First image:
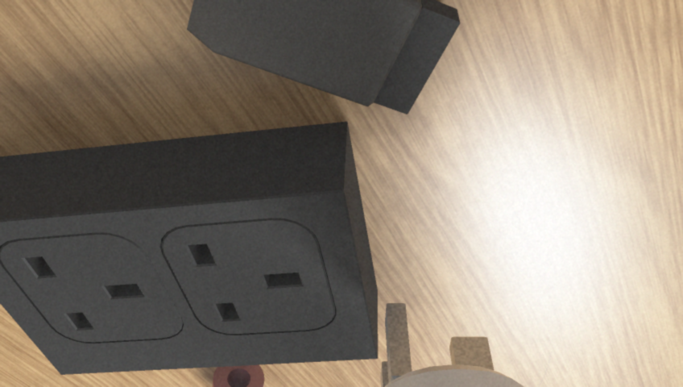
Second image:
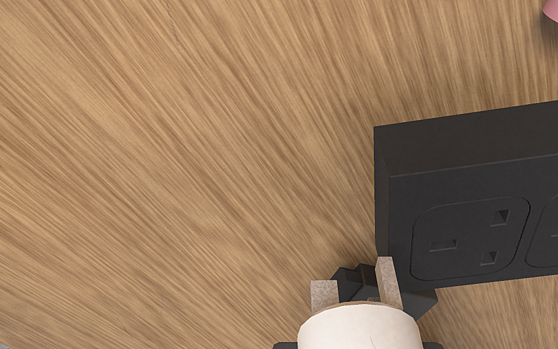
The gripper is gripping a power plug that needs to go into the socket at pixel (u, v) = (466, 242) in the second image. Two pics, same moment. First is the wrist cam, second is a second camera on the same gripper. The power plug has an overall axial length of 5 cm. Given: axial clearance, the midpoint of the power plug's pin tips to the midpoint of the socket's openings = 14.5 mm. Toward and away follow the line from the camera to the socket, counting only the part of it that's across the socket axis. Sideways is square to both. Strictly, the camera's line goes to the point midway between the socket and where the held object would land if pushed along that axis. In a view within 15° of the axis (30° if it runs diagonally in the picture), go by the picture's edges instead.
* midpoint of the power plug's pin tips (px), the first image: [434, 340]
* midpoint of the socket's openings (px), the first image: [252, 282]
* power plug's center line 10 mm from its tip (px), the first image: [439, 380]
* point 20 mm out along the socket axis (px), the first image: [239, 354]
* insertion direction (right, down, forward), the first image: [0.04, -0.68, 0.73]
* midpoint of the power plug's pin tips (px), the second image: [347, 282]
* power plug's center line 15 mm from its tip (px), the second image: [352, 327]
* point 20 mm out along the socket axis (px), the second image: [488, 294]
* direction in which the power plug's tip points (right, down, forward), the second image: [0.00, -0.68, 0.74]
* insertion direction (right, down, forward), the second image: [-0.04, -0.68, 0.74]
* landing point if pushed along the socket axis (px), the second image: [340, 245]
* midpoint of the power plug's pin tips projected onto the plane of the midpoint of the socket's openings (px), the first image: [430, 289]
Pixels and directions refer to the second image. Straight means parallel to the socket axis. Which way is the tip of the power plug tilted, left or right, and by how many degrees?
Right, 2 degrees
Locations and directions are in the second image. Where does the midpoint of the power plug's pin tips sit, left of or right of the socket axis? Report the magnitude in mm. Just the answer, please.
40 mm left
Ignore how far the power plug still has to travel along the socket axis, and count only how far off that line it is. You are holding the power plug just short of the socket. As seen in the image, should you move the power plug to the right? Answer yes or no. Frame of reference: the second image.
Yes
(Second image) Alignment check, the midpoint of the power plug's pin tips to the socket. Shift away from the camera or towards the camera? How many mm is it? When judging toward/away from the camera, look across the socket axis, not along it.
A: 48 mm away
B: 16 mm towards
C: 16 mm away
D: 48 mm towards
C
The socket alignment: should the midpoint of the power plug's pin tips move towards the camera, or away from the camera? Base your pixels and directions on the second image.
away
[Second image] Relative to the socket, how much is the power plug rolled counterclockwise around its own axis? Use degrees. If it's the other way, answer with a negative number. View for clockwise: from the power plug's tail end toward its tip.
-9
